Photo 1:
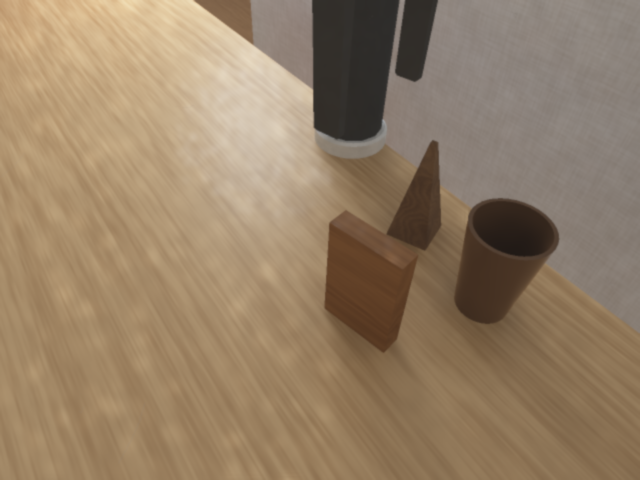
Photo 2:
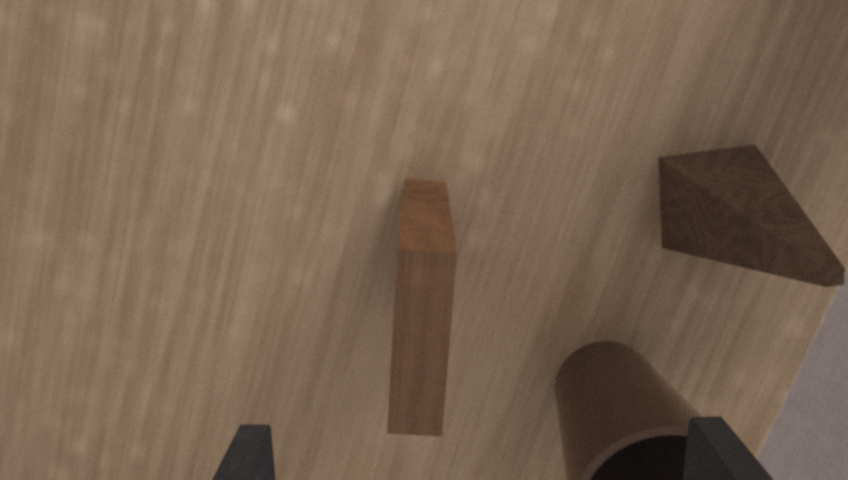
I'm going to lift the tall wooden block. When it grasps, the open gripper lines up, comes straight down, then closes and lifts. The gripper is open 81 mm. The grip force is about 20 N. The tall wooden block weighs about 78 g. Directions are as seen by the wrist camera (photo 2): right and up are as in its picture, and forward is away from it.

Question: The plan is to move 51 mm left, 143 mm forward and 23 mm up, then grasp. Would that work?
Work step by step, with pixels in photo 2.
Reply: Open fingertips: (219, 291) and (426, 287)
Their height above the table: 55 mm
Way in: a finger hits the tall wooden block at (439, 321).
Answer: No.

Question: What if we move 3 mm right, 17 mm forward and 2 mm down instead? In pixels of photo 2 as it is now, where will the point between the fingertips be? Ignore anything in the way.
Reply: (485, 439)

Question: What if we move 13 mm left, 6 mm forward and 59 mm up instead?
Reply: (411, 157)

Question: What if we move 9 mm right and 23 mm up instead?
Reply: (526, 339)

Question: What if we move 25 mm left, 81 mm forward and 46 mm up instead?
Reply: (378, 228)

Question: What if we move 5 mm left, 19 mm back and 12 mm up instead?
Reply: (461, 416)

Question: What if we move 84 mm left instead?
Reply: (54, 455)
